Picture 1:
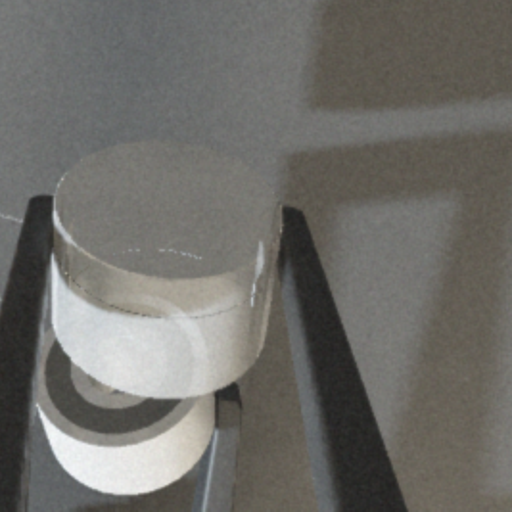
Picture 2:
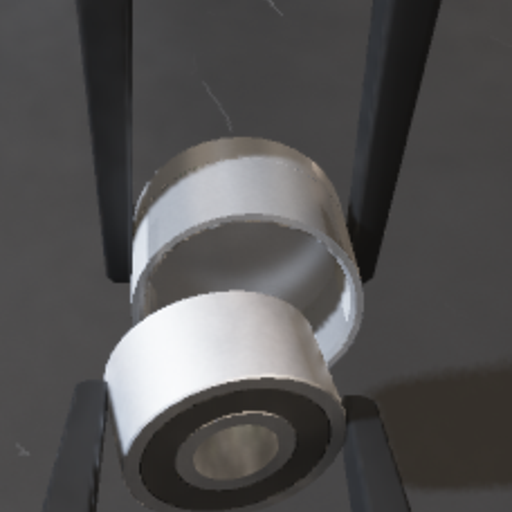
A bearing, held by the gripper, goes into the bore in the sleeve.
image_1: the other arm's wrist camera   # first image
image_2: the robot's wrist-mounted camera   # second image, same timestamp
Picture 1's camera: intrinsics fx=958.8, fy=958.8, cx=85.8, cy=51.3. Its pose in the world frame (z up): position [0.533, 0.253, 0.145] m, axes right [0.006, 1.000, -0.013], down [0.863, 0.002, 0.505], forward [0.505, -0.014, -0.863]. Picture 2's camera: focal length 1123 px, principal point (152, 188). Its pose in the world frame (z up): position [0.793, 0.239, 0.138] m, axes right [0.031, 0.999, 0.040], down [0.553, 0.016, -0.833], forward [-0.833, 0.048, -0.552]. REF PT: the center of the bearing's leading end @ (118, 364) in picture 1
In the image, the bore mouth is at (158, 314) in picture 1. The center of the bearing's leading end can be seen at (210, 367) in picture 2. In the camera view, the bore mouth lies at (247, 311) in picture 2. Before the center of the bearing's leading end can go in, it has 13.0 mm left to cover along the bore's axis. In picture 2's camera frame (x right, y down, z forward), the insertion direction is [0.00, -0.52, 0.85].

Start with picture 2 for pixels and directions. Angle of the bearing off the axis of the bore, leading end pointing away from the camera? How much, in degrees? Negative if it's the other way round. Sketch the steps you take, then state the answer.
Leading end at (210, 367)
10 mm back along its center line: (226, 421)
If it were straight, that would be at (214, 414)
The difference has a component of 9.5 px farther from the camera
At about 5.28 px/mm, that's 9.5 / 5.28 = 1.8 mm
Its rear end leans asin(1.8 / 10) = 10° that way, so its leading end points closer to the camera
Final answer: -10
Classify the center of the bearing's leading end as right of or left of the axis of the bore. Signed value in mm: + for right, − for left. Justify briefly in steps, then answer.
Leading end at (210, 367), bore at (247, 311)
Gap along the axis ≈ 13.0 mm
Pushed straight in, it lands at (207, 313)
Its miss has a component of 40.5 px left
Scale that way ≈ 6.33 px/mm
Offset = 40.5 / 6.33 = 6.4 mm
Final answer: -6.4
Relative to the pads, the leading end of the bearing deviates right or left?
Left
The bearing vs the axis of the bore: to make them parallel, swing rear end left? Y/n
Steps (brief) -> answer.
Leading end at (210, 367)
10 mm back along its center line: (226, 421)
If it were straight, that would be at (214, 414)
The difference has a component of 11.9 px right
At about 7.08 px/mm, that's 11.9 / 7.08 = 1.7 mm
Its rear end leans asin(1.7 / 10) = 10° that way, so its leading end points left
Final answer: Yes
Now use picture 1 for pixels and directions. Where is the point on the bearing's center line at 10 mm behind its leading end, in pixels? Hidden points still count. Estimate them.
(126, 396)
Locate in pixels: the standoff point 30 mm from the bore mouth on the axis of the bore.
(148, 434)
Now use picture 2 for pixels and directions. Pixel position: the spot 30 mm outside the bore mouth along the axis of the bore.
(263, 447)
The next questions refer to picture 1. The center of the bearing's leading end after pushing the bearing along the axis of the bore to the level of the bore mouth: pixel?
(121, 310)
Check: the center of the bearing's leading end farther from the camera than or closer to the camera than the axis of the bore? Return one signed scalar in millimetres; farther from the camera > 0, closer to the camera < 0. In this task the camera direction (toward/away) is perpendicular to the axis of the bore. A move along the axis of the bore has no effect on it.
0.2
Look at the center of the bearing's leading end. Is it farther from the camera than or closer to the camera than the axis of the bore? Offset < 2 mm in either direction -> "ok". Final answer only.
ok
